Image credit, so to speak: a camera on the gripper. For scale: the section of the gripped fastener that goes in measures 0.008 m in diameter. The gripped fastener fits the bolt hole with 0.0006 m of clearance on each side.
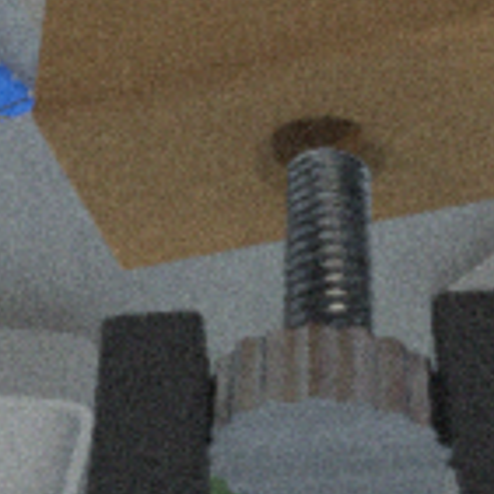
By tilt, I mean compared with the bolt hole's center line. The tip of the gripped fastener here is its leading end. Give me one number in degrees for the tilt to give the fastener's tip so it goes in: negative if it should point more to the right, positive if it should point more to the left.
+5.5°
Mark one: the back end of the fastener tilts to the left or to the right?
left
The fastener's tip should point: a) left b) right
a
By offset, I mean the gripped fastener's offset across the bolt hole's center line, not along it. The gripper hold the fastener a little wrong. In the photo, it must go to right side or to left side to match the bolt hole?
Left side
